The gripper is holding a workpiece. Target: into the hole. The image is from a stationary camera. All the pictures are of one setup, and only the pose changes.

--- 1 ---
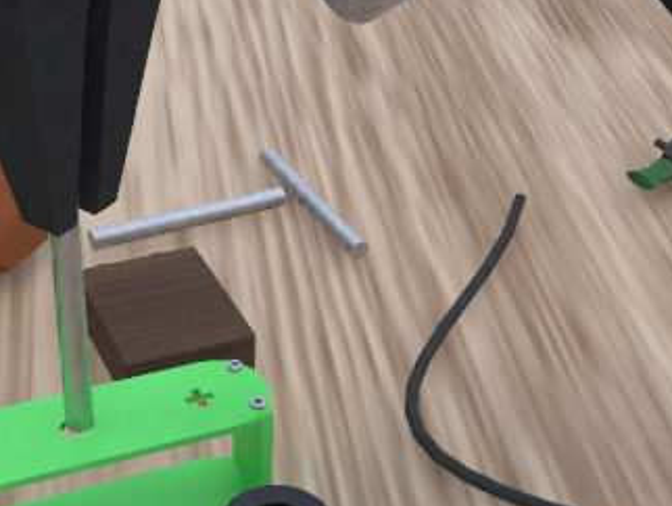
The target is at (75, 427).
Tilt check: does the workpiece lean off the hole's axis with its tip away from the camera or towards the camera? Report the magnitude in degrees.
0.0°

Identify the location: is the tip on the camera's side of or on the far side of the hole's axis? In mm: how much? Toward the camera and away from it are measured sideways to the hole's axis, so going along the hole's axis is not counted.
far side, 1.2 mm
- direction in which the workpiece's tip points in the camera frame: [-0.03, 0.81, 0.59]

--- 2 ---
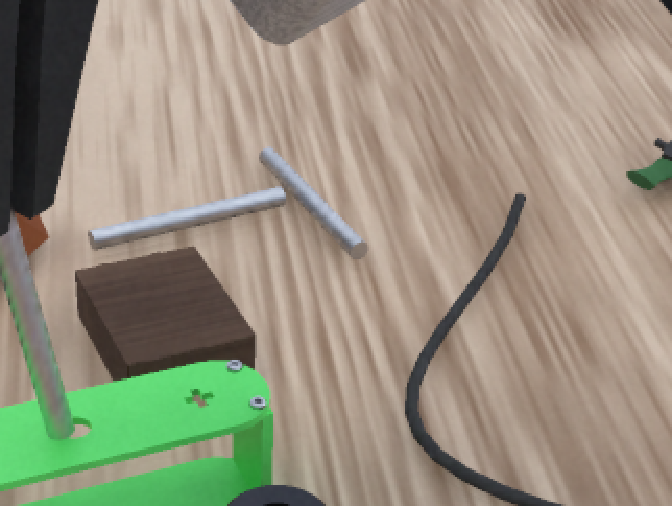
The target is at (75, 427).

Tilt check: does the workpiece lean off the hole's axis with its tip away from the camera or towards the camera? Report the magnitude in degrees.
towards, 2.4°

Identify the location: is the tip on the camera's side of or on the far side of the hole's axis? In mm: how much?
camera's side, 3.4 mm
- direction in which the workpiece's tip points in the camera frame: [0.13, 0.81, 0.57]

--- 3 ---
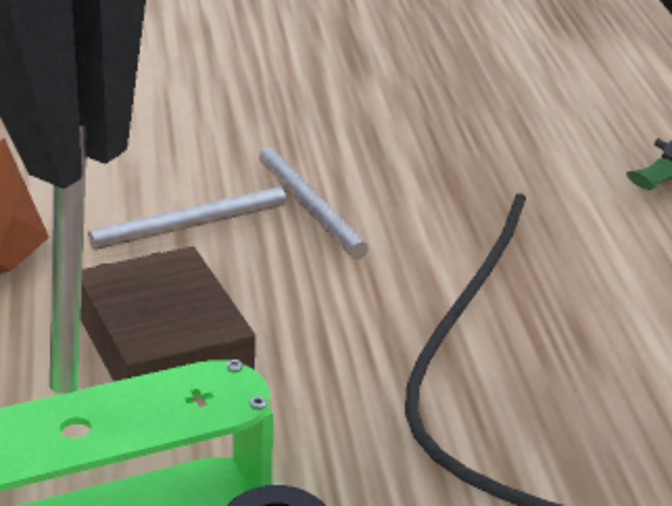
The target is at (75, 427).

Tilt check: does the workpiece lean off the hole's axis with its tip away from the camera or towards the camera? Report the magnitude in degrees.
towards, 0.1°

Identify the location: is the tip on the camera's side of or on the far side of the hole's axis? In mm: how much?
far side, 1.6 mm
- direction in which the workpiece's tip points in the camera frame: [-0.12, 0.82, 0.57]

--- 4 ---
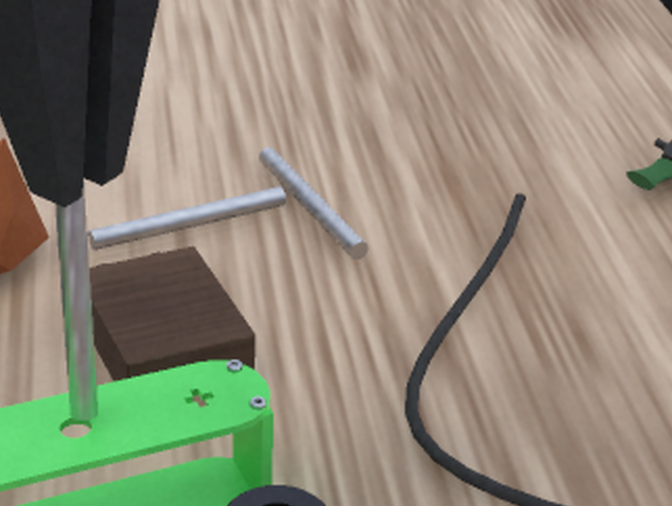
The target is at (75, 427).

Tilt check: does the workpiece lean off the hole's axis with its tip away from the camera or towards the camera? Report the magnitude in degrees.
towards, 7.4°

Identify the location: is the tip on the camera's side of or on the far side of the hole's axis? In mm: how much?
far side, 2.8 mm
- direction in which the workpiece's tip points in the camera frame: [-0.01, 0.88, 0.48]

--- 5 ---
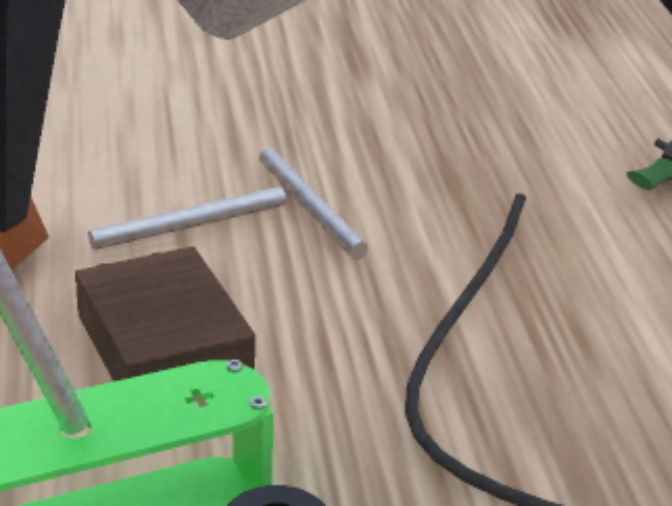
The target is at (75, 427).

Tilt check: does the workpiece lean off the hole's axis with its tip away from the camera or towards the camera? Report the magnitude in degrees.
away, 1.6°

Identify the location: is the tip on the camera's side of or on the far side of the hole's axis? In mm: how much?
camera's side, 2.5 mm
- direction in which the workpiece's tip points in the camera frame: [0.27, 0.73, 0.63]

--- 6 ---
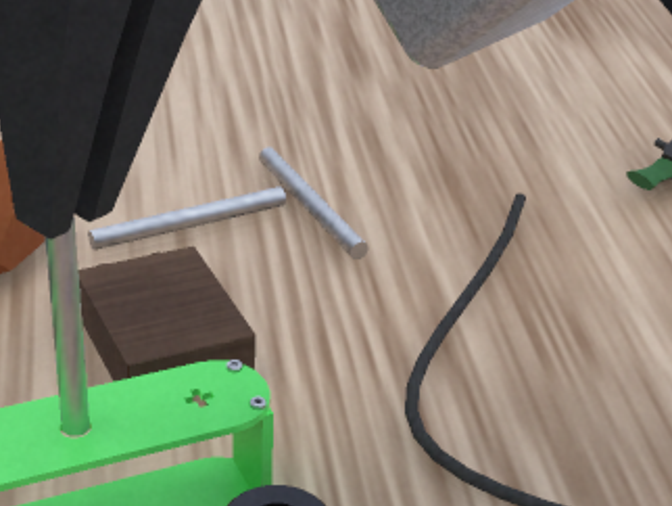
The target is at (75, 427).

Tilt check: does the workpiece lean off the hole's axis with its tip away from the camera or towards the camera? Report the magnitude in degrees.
away, 0.1°

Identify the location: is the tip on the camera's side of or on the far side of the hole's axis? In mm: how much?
camera's side, 0.1 mm
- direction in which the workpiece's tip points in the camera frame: [-0.03, 0.81, 0.59]

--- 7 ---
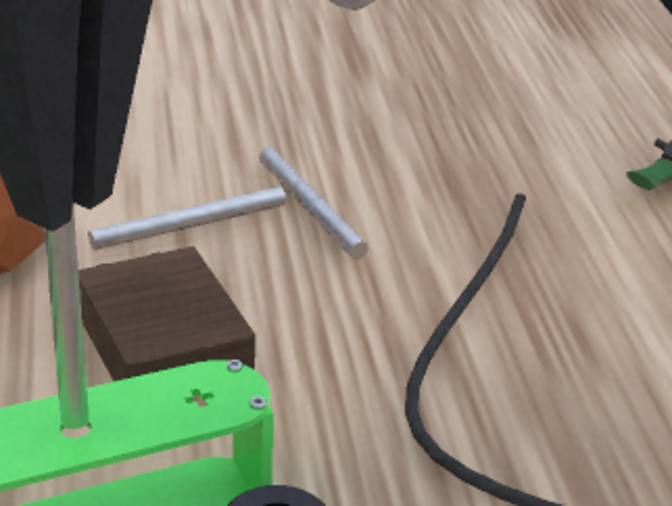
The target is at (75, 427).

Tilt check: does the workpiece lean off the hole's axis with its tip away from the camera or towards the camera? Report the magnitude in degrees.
0.0°

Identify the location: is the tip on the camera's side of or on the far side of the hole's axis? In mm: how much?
0.0 mm
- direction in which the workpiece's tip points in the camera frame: [-0.03, 0.81, 0.58]

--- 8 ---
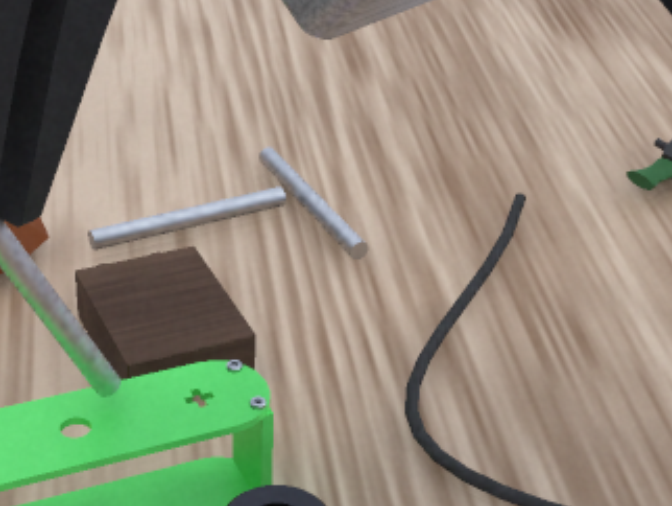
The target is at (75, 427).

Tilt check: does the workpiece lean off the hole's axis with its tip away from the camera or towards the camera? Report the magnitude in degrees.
away, 9.4°

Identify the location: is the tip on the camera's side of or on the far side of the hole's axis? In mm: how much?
far side, 9.4 mm
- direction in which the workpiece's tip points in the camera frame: [0.35, 0.62, 0.71]
